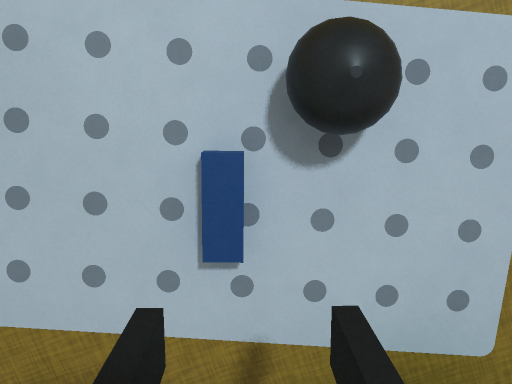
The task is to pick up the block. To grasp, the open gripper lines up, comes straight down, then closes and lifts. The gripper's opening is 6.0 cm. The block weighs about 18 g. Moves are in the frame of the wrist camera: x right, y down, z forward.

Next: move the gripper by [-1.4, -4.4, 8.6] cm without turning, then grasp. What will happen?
It's held firmly, and lifts cleanly.
